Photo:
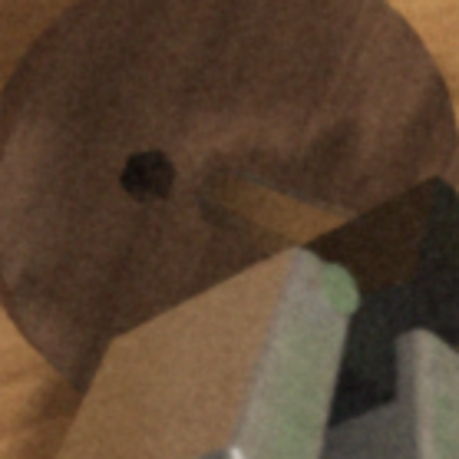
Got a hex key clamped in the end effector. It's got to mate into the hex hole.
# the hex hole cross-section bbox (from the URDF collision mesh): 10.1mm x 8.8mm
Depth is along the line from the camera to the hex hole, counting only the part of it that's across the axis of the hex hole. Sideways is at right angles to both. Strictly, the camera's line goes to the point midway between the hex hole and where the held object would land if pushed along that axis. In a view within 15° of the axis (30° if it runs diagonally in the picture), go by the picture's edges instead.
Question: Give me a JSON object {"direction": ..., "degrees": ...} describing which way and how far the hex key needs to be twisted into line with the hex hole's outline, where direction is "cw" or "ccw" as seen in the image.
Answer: {"direction": "ccw", "degrees": 13.6}
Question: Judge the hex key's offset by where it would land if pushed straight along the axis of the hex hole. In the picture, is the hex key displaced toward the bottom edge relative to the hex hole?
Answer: No
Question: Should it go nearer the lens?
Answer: Yes
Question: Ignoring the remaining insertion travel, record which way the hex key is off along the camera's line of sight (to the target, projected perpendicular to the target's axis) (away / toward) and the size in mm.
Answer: Away, 1.9 mm
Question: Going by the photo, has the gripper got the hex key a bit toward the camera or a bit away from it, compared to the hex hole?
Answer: A bit away from the camera, 1.9 mm.
